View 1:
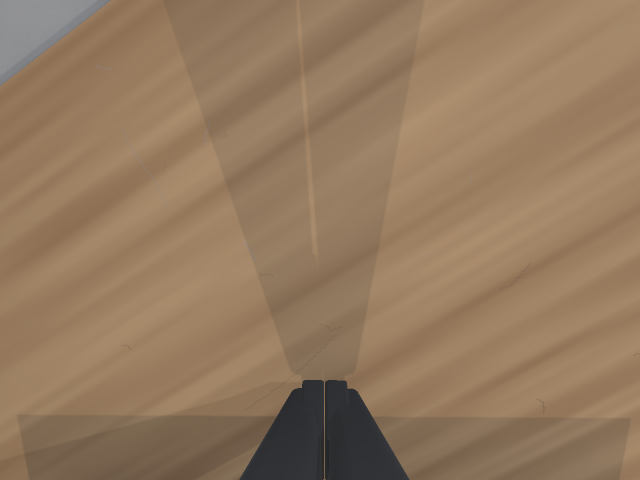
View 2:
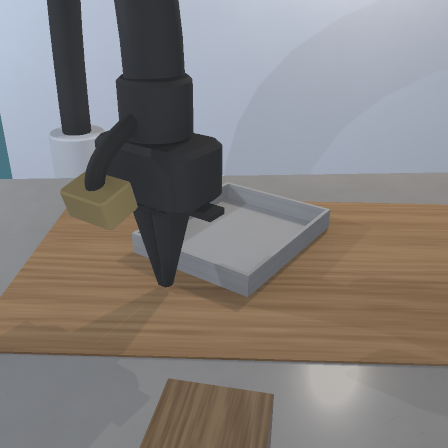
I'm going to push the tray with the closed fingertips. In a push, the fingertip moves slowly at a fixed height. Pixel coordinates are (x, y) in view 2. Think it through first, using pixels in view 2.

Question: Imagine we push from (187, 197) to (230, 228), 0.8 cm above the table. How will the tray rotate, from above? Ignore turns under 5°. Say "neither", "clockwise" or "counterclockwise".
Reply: Center of mass: (235, 234)
Looking along the push, its line passes 0.1 cm right of the center of mass.
That leaves almost no lever to turn it.
Answer: neither
